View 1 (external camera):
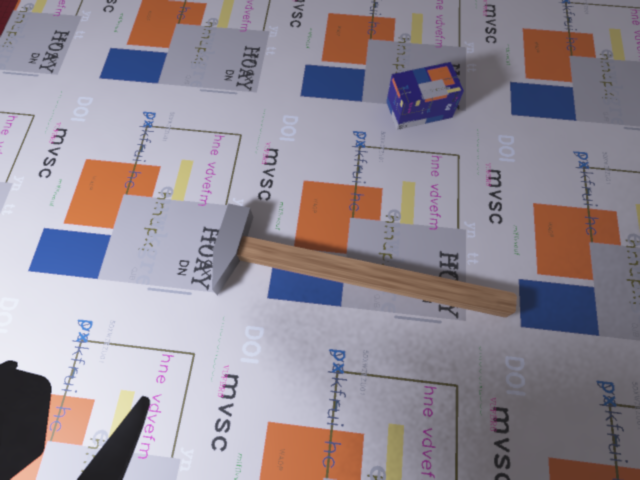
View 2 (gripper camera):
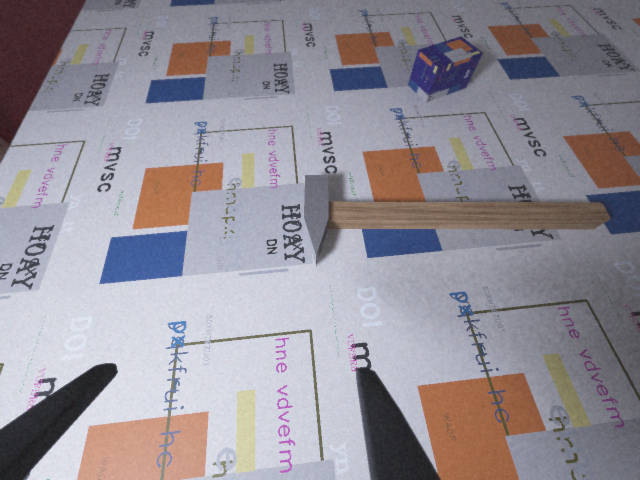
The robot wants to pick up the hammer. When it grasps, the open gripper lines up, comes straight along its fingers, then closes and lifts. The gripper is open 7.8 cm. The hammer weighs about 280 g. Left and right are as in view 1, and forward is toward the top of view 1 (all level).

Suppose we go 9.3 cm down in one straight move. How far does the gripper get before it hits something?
All the way
